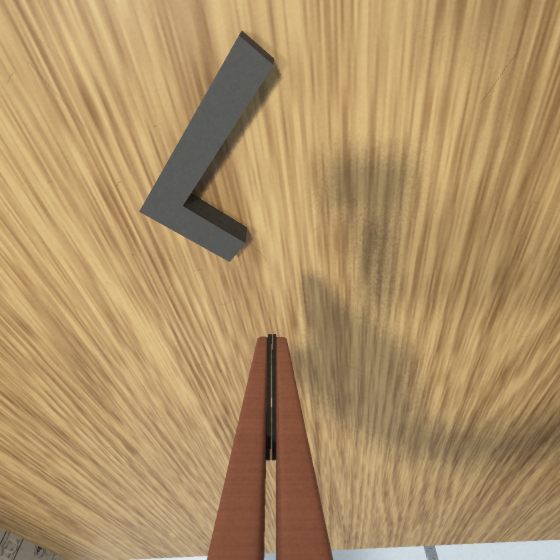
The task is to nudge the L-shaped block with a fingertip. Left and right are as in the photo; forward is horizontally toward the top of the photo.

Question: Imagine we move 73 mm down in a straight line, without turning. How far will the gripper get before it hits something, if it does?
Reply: All the way
